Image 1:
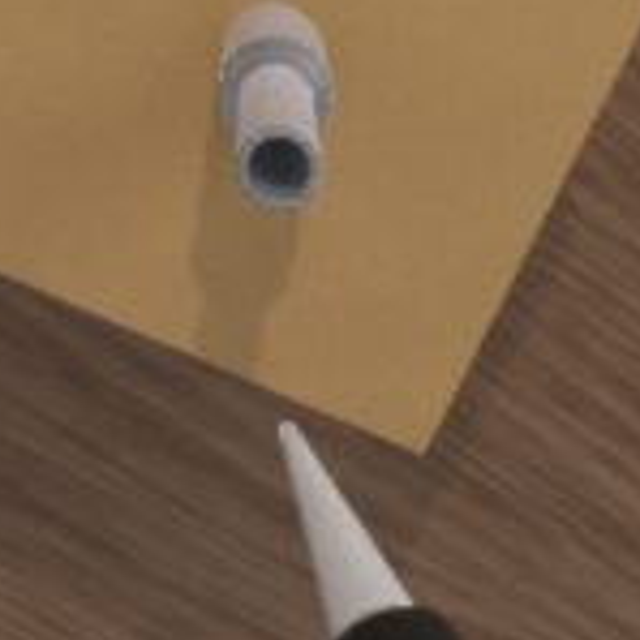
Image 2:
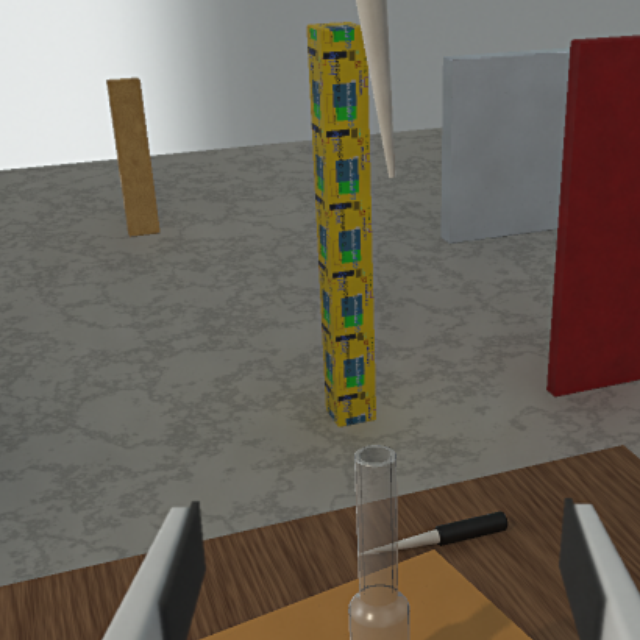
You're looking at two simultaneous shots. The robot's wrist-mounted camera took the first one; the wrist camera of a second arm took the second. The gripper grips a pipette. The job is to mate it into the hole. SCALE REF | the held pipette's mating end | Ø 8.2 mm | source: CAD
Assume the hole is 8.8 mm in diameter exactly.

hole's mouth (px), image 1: (279, 168)
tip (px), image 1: (286, 429)
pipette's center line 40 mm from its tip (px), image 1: (371, 616)
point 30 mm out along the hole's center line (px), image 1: (281, 222)
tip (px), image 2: (392, 177)
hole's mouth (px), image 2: (375, 454)
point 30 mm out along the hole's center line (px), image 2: (373, 357)
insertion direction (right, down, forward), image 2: [0.01, 0.88, 0.47]
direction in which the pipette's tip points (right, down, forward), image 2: [0.11, 0.93, 0.35]
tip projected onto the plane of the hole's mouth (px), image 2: (395, 440)
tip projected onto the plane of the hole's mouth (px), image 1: (279, 239)
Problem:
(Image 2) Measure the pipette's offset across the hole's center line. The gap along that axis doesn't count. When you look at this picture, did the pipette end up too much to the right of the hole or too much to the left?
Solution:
right
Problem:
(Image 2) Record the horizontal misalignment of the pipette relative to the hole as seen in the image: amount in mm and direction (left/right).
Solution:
6 mm right
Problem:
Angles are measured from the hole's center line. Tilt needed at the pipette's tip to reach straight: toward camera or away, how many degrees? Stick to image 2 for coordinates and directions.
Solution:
Away, 8°
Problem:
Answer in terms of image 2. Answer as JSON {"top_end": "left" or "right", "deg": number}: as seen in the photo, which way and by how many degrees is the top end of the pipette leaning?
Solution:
{"top_end": "left", "deg": 6}
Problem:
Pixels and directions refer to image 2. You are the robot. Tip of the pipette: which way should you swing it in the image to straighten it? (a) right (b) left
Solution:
b
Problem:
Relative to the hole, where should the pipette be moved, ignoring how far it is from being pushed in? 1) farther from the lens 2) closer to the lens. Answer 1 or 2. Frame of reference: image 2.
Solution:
2
